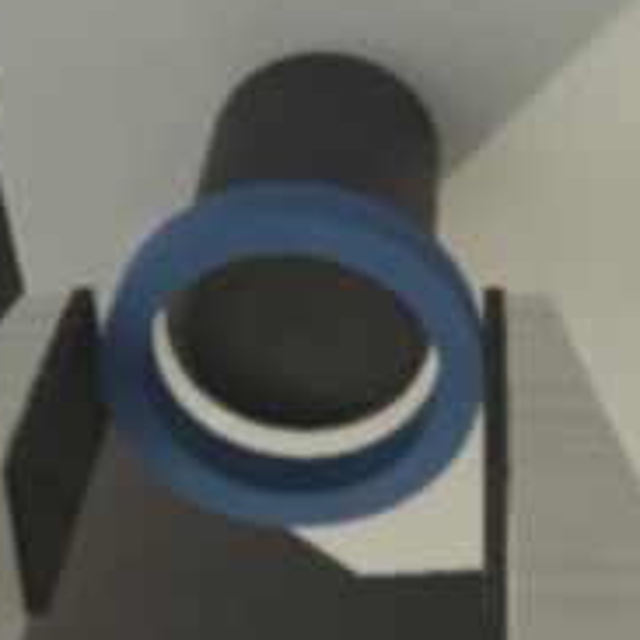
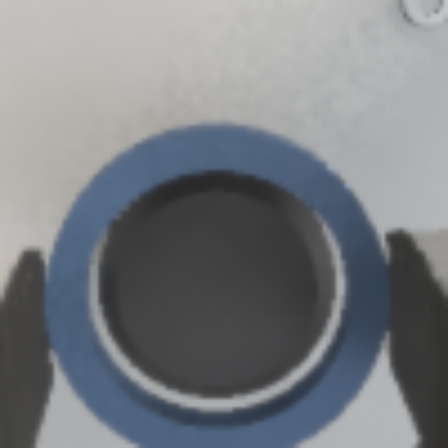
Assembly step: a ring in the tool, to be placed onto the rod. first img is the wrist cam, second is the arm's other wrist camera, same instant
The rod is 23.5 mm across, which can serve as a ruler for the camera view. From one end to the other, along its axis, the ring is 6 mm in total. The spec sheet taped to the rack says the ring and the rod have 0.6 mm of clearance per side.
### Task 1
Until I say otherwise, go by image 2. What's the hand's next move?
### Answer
It's lined up and straight, so push it straight on.
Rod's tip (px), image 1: (297, 338)
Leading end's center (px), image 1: (297, 342)
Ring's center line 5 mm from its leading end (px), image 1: (292, 375)
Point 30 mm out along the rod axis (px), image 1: (259, 574)
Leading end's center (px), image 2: (216, 288)
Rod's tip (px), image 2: (216, 290)
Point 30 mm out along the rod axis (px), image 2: (222, 386)
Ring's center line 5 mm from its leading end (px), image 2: (217, 301)
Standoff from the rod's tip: 0.2 mm
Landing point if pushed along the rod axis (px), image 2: (216, 287)
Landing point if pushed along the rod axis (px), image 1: (297, 340)
